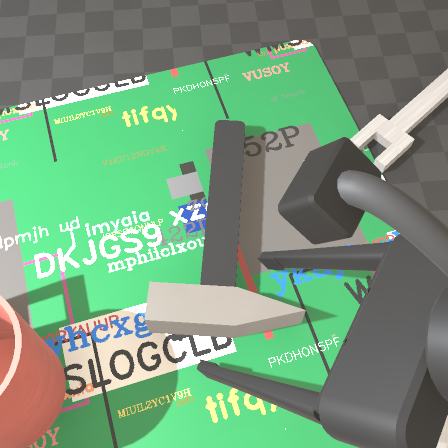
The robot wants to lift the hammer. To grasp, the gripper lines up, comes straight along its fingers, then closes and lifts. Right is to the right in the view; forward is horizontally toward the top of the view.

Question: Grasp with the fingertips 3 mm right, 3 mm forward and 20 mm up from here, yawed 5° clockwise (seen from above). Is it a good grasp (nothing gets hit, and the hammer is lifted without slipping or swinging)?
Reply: No.
